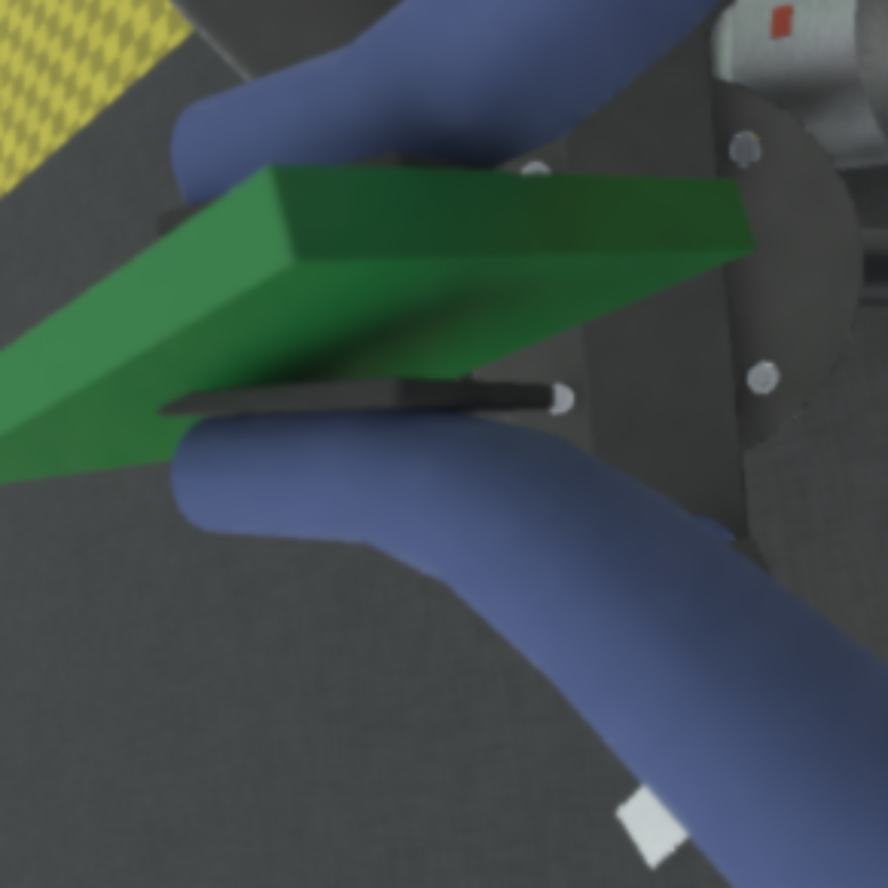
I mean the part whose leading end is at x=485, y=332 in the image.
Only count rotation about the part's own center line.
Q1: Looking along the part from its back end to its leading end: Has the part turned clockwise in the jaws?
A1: No

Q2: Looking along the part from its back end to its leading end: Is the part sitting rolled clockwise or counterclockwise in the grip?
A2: Counterclockwise

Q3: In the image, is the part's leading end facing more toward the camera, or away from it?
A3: Away

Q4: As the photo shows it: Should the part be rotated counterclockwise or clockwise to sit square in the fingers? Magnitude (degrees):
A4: Clockwise, 14.4°

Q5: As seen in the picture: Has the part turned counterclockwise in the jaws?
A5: Yes
